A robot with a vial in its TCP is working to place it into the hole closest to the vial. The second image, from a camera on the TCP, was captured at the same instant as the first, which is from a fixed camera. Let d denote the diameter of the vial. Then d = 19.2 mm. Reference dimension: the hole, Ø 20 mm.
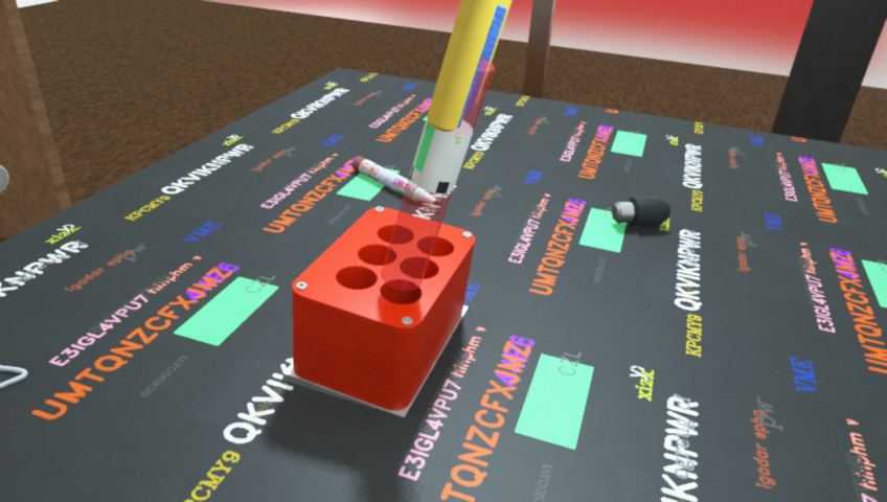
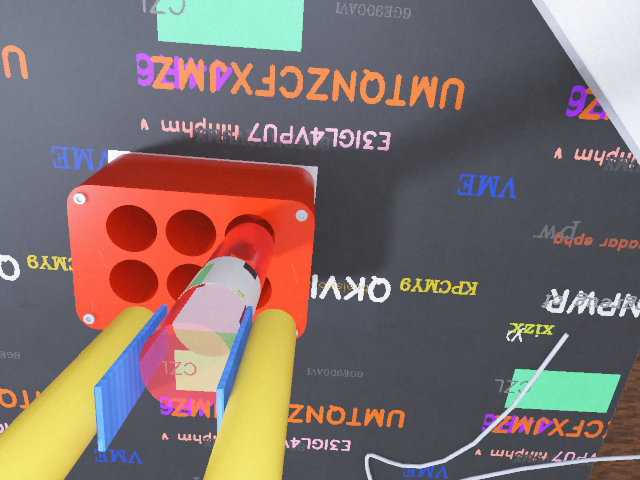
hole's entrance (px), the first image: [401, 291]
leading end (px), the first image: [400, 278]
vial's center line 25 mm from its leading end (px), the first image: [414, 235]
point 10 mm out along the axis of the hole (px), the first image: [402, 274]
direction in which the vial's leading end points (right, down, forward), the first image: [-0.28, 0.79, 0.54]
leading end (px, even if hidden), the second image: [249, 246]
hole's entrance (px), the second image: [249, 237]
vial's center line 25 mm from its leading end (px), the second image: [240, 263]
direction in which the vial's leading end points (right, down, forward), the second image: [0.00, -0.22, 0.98]
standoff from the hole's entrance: 7.8 mm
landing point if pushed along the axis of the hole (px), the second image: [251, 239]
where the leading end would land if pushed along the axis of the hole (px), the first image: [399, 292]

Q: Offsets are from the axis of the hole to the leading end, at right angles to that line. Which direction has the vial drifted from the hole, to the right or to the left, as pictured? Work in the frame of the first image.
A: It has drifted to the left.

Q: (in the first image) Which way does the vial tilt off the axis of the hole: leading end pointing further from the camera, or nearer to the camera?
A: further

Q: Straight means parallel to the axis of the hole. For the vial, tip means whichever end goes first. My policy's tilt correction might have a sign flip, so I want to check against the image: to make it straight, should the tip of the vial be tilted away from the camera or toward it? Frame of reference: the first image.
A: The tip should be tilted toward the camera.

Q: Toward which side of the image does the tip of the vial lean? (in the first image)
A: Left

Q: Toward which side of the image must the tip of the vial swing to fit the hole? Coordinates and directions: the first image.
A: Right

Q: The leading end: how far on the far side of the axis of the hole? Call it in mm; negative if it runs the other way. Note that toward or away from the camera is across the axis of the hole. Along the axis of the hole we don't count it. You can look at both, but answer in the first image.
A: -0.5
